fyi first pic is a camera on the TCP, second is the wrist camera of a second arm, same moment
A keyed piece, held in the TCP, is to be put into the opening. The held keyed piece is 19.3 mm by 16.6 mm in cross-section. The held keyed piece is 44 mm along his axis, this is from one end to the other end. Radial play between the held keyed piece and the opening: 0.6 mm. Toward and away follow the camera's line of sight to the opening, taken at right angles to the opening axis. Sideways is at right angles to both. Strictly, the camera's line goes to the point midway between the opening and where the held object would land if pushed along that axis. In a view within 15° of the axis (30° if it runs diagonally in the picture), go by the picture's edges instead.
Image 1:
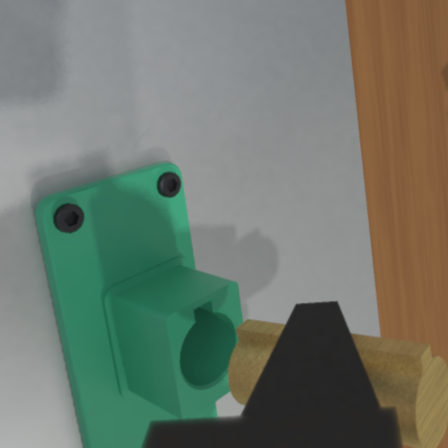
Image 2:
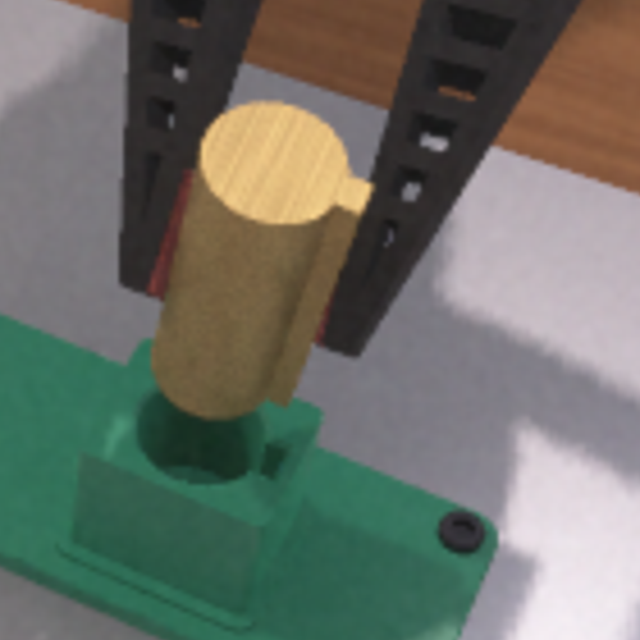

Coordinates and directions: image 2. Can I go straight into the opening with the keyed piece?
No. Swing the keyed piece's rear end 3 degrees to the left and 8 degrees further from the camera, pivoting on its tip. Twist it 3 degrees clockwise, as seen from its rear end. Then guide it straight in.

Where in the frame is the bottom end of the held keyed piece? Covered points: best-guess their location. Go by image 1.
(252, 366)

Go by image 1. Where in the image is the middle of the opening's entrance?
(211, 349)

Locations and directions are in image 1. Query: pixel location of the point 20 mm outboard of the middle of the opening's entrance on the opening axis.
(271, 374)

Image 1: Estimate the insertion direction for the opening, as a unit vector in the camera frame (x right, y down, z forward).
[-0.76, -0.08, 0.64]

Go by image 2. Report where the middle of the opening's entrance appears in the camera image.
(202, 428)

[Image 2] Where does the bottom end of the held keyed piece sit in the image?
(214, 362)

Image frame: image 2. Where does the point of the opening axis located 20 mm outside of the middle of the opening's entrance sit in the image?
(219, 333)

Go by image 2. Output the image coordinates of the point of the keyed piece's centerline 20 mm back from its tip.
(239, 279)

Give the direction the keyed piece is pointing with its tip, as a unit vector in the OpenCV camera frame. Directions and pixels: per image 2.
[-0.09, 0.50, 0.86]

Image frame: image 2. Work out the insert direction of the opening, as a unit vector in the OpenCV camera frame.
[-0.06, 0.63, 0.78]

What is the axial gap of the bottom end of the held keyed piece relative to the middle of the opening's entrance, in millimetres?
14.2 mm

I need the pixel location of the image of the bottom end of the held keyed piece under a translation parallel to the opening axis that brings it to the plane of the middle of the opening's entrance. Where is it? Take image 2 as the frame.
(202, 428)

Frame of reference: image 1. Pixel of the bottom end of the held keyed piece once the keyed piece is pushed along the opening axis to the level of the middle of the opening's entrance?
(211, 349)

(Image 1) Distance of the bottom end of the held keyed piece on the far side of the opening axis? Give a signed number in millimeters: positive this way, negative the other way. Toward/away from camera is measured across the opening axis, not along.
0.0
